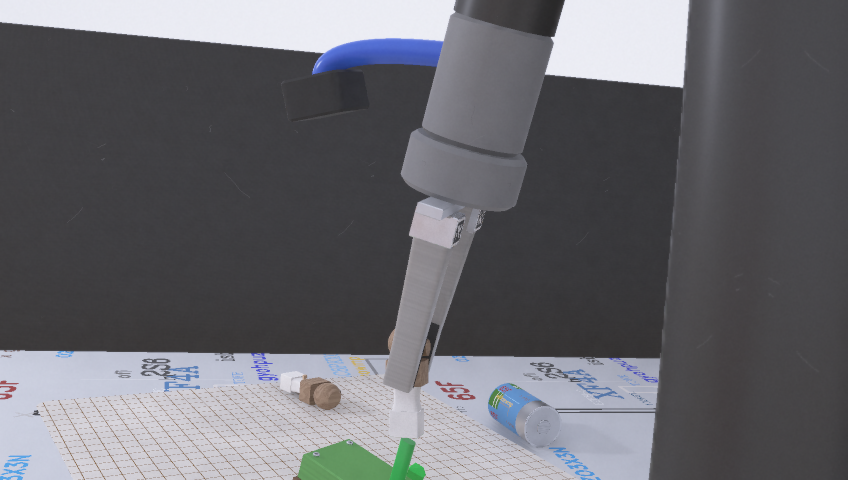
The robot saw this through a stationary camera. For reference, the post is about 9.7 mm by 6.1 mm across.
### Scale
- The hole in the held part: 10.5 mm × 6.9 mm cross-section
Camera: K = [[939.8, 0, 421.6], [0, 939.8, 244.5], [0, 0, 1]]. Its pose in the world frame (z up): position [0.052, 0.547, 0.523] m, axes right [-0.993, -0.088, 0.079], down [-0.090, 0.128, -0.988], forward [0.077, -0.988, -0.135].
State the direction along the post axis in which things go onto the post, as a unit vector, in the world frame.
[0.18, -0.11, -0.98]
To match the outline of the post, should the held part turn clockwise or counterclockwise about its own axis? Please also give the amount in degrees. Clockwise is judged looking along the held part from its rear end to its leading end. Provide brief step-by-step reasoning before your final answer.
Across its leading end, its midline runs from x=392, y=434 to x=420, y=436
Matched to the post, that would run from x=394, y=433 to x=418, y=437
So it's rolled about 20° counterclockwise
Answer: 20 deg clockwise
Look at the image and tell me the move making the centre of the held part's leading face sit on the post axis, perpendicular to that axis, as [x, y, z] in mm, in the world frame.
[-1.8, -6.7, 0.4]
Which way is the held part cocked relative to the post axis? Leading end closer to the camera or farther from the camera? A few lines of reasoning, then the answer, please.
Leading end at x=406, y=435
20 mm back along its center line: x=406, y=400
If it were straight, that would be at x=415, y=404
The difference has a component of 3.3 px farther from the camera
At about 0.73 px/mm, that's 3.3 / 0.73 = 4.5 mm
Its rear end leans asin(4.5 / 20) = 13° that way, so its leading end points closer to the camera
Answer: Closer
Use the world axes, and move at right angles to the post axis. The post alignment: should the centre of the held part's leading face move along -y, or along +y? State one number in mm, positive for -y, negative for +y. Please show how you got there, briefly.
Move right ≈ 1.8 mm, along [-0.98, -0.01, -0.18]
Move farther from the camera ≈ 6.8 mm, along [-0.01, -0.99, 0.11]
y: 1.8 × -0.01 + 6.8 × -0.99 = -6.8 mm
Answer: 6.8
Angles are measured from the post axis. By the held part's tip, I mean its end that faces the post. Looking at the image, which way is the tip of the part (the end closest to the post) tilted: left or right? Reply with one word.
right
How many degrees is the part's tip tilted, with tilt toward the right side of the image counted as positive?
15°
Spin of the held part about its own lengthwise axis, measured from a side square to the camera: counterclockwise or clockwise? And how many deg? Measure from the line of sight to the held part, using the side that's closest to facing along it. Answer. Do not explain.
17 deg clockwise
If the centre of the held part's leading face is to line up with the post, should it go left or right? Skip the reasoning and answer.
Right
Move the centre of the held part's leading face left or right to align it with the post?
Right
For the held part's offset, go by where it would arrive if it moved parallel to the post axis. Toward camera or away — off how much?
6.8 mm toward the camera.
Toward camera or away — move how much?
6.8 mm away from the camera.
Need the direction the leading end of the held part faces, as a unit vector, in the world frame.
[-0.08, 0.11, -0.99]
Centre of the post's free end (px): x=408, y=440
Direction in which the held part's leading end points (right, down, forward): [-0.01, 1.00, 0.02]
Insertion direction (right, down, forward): [-0.25, 0.93, 0.26]
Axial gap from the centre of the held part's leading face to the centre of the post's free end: 6.3 mm
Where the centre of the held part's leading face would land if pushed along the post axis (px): x=403, y=444
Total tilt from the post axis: 20 deg
